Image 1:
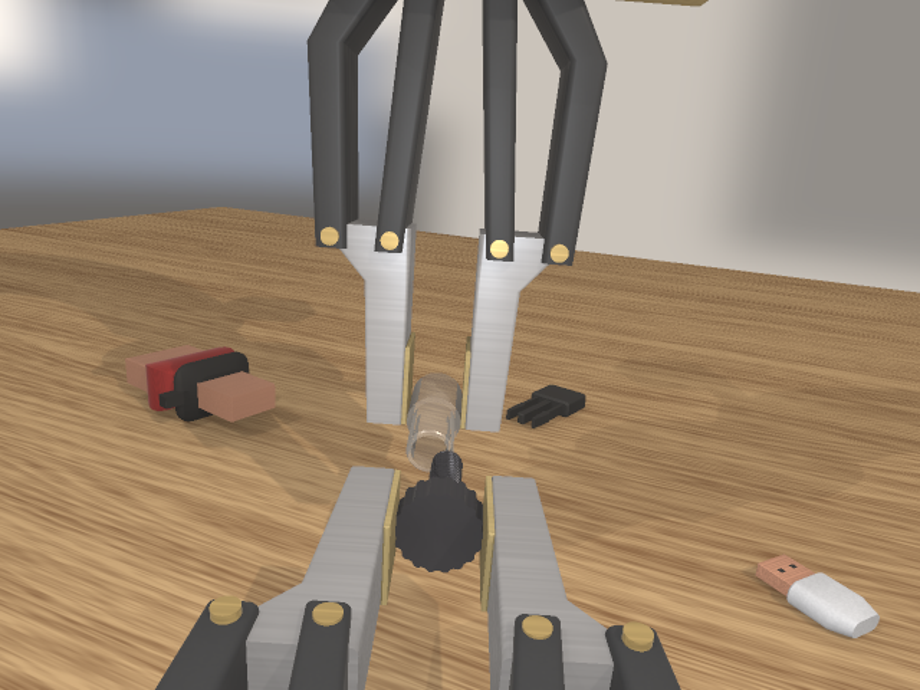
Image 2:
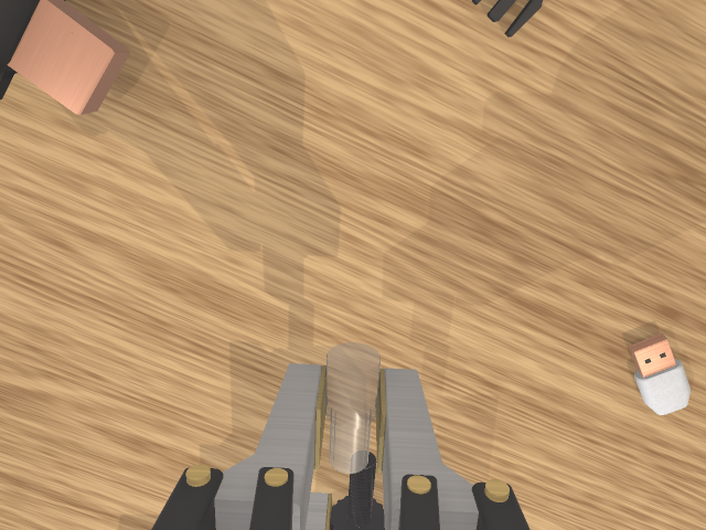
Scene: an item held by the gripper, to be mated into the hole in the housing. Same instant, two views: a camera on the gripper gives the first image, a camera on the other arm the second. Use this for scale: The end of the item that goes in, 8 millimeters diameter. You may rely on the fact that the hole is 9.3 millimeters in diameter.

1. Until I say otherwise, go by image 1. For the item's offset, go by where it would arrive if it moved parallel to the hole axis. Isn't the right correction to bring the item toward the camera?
Yes

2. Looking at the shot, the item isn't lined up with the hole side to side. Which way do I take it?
Left

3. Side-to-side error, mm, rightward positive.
4.8 mm

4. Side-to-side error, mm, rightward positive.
4.8 mm
